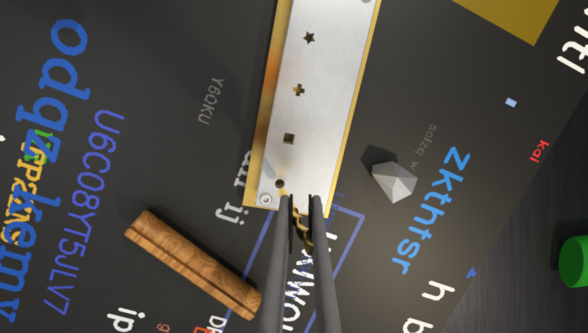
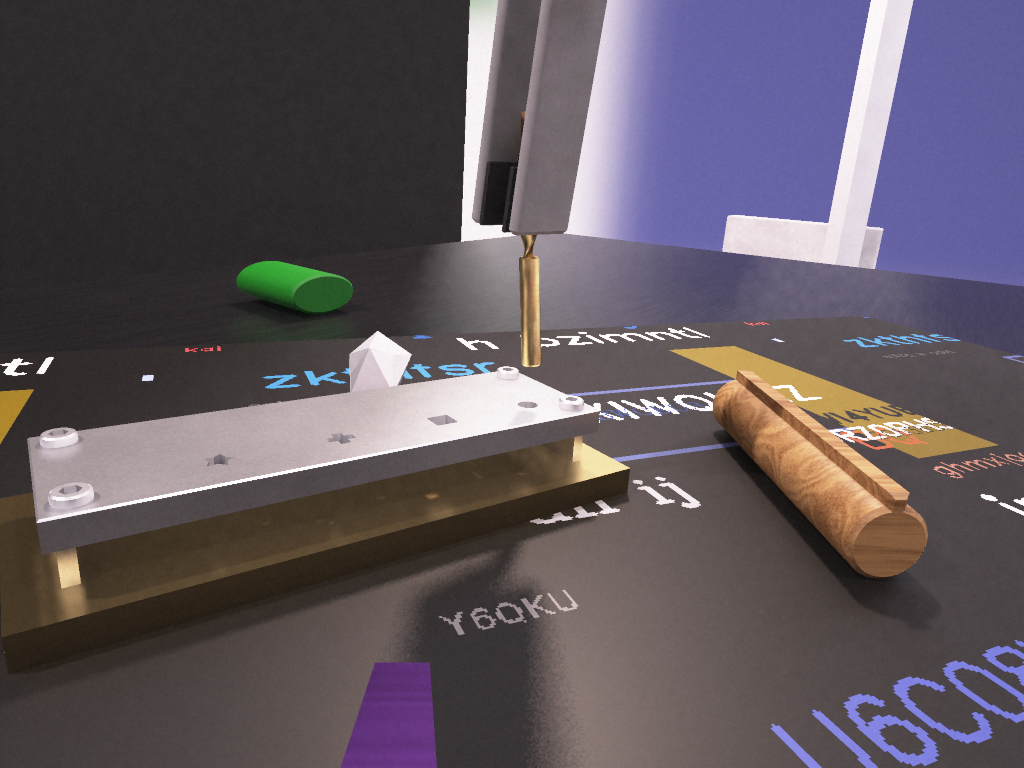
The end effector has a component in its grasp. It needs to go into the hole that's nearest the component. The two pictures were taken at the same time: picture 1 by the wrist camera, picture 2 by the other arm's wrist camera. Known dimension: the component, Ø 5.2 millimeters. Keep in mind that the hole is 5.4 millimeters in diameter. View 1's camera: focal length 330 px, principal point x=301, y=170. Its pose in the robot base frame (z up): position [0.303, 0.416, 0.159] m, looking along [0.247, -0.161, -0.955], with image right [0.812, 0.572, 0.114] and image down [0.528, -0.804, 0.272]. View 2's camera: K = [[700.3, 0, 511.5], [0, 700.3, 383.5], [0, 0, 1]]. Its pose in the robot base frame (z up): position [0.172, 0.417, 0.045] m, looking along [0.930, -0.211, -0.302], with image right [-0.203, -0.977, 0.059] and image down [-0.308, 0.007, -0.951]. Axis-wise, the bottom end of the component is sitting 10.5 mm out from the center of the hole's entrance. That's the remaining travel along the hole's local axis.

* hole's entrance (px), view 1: x=279, y=183
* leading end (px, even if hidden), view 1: x=282, y=192
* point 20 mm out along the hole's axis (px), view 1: x=281, y=196
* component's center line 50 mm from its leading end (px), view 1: x=304, y=234
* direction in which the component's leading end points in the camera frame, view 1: [-0.23, -0.26, 0.94]
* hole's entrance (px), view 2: x=527, y=404
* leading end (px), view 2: x=531, y=365
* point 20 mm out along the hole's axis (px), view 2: x=532, y=331
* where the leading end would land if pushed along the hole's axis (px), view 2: x=528, y=403
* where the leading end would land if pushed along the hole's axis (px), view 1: x=281, y=185

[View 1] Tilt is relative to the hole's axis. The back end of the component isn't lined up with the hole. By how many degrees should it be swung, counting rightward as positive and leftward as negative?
-7°

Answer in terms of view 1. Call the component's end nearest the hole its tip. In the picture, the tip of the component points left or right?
left

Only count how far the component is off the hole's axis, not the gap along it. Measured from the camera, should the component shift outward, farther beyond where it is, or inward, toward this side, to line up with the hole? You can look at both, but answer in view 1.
Inward

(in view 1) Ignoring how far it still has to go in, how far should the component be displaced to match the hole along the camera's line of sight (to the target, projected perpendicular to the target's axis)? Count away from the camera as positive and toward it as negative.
-1 mm
